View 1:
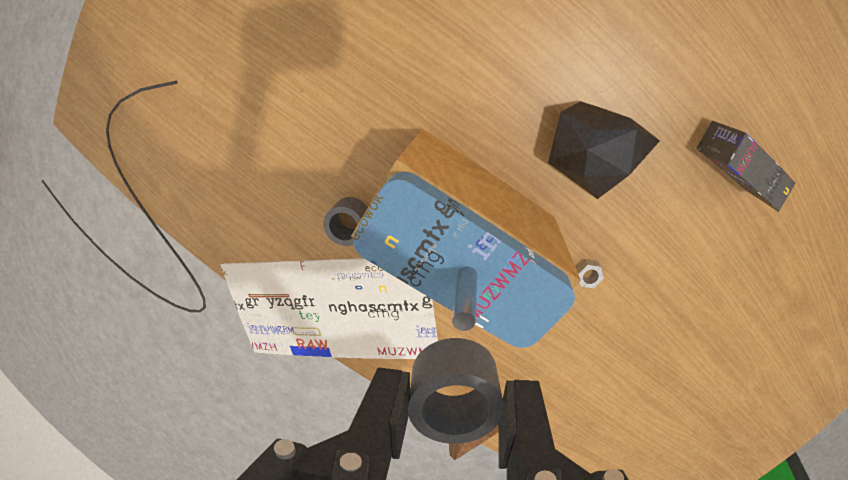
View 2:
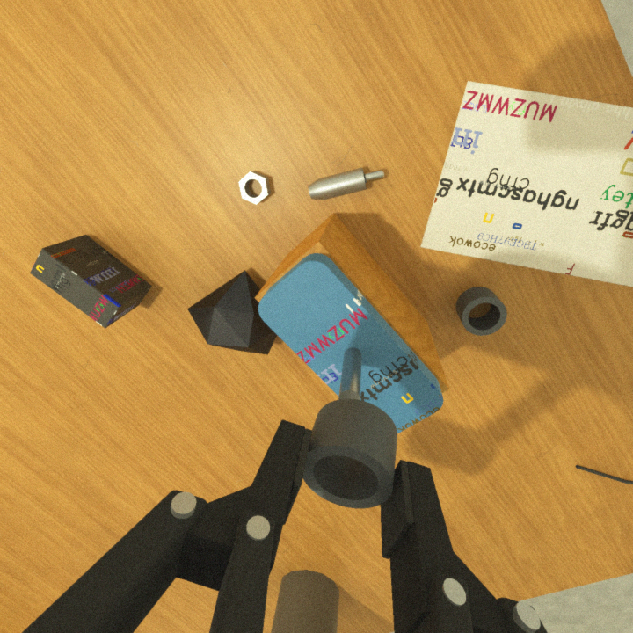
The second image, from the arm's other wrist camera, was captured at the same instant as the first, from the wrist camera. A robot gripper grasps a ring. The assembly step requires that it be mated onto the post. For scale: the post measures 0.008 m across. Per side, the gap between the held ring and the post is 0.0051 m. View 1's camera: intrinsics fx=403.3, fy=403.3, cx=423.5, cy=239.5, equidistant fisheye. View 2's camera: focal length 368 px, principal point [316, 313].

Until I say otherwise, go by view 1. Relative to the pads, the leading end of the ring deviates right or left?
left
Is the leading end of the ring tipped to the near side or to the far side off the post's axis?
far side
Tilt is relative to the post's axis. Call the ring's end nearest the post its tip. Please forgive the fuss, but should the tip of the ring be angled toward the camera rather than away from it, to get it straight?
Yes
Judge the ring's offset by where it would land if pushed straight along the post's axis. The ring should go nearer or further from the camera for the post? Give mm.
Nearer, 4.8 mm.
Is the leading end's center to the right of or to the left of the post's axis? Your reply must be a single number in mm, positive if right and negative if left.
-1.4
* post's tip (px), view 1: [463, 321]
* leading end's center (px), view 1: [454, 372]
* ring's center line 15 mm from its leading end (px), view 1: [455, 404]
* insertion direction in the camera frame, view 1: [0.13, -0.42, 0.90]
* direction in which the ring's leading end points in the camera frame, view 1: [0.04, -0.30, 0.95]
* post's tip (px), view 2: [349, 399]
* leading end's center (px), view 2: [355, 429]
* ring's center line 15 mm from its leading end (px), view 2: [347, 469]
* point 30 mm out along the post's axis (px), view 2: [344, 462]
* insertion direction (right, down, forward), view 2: [0.13, -0.41, 0.90]
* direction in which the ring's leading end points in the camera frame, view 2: [0.25, -0.49, 0.83]
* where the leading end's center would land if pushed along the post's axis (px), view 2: [357, 390]
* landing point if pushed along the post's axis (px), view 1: [458, 332]
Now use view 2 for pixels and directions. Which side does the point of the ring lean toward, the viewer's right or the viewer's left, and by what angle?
The viewer's right, 7°
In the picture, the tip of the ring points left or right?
right
